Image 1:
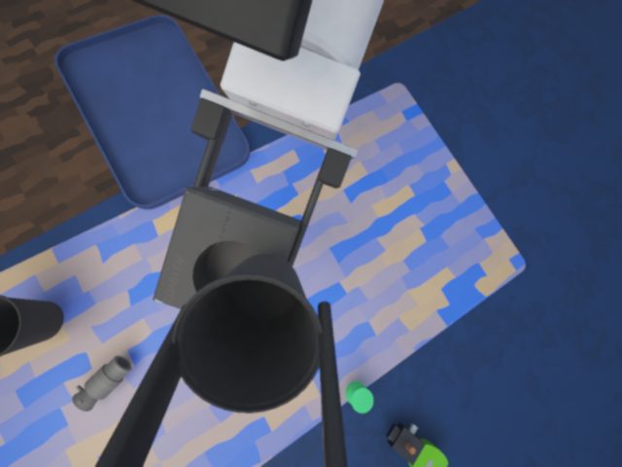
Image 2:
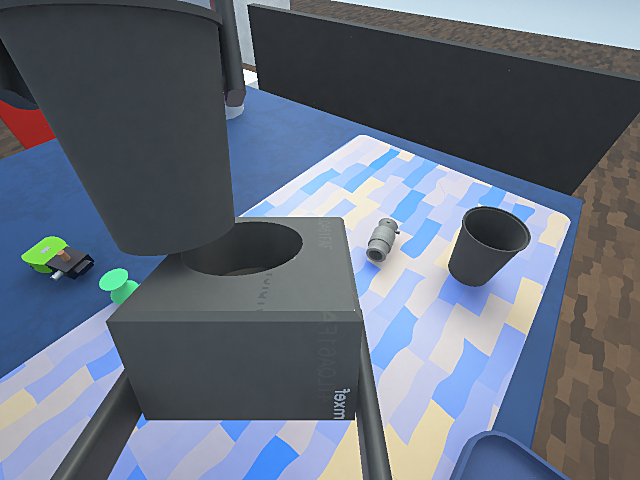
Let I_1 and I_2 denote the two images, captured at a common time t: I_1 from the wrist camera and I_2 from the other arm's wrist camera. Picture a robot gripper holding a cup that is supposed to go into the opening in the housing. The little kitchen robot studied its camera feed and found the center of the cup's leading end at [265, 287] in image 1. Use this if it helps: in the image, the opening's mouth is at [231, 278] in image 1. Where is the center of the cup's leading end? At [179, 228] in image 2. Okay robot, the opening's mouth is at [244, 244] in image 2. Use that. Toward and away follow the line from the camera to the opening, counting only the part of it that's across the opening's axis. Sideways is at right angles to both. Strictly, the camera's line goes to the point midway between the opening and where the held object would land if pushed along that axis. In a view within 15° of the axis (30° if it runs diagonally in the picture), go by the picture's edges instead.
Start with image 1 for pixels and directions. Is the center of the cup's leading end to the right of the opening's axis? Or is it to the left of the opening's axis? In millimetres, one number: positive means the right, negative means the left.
21.9

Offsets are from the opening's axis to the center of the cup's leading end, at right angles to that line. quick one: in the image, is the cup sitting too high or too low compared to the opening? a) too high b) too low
b

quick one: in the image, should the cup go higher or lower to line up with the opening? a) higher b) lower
a

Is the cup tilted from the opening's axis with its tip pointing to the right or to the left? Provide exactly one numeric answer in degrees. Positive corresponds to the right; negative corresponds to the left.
-3
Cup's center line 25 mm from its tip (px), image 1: [260, 305]
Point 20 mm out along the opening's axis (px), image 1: [221, 290]
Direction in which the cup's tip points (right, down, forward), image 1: [-0.06, -0.16, 0.98]
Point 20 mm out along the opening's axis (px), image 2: [238, 195]
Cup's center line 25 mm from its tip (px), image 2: [159, 159]
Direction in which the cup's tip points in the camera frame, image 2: [0.05, 0.89, 0.46]
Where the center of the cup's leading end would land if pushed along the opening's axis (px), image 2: [184, 250]
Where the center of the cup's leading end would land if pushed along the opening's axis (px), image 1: [267, 282]

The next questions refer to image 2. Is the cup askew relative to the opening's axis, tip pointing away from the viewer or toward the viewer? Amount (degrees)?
0°
